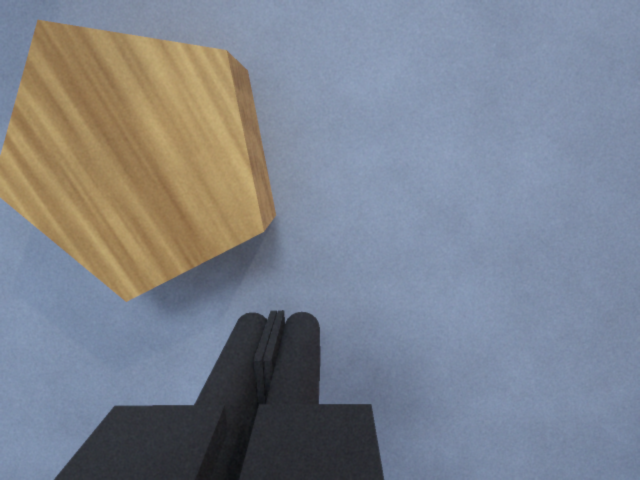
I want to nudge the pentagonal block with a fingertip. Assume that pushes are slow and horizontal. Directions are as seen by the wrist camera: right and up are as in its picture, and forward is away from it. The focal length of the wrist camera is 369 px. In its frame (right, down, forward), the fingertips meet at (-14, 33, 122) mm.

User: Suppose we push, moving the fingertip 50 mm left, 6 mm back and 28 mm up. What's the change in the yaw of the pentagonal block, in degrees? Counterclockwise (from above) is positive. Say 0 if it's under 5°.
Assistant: -33

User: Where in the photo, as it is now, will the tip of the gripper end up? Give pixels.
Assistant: (118, 257)

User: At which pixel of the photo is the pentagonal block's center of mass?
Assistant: (151, 163)

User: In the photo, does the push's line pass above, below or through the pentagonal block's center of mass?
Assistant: Below it
